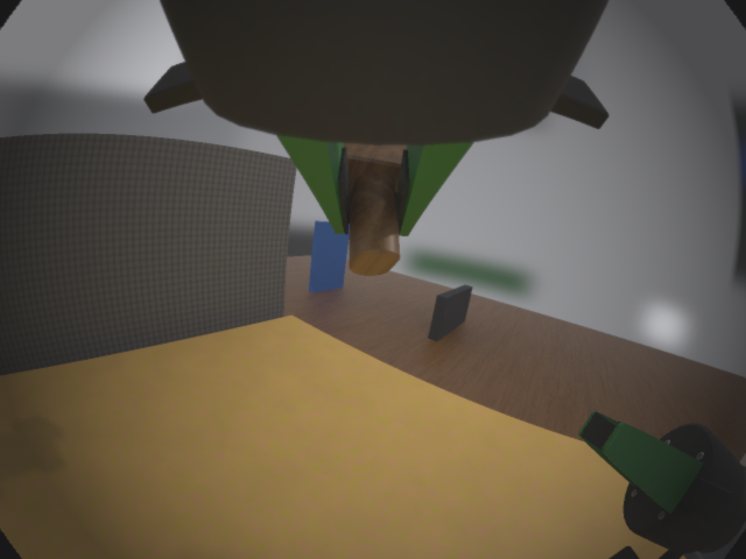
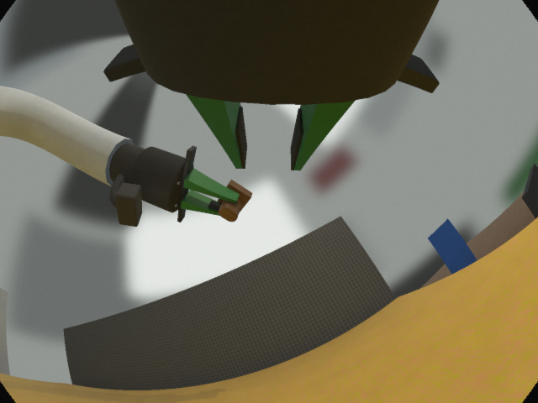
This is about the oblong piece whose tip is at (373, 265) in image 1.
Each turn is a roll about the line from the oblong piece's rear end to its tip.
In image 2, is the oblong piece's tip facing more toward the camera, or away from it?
Toward

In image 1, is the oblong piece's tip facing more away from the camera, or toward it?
Toward

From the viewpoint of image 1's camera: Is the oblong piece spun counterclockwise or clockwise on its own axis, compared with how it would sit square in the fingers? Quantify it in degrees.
15 deg clockwise

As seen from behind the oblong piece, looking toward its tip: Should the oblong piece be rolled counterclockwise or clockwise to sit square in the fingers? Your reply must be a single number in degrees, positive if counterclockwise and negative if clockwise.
-15
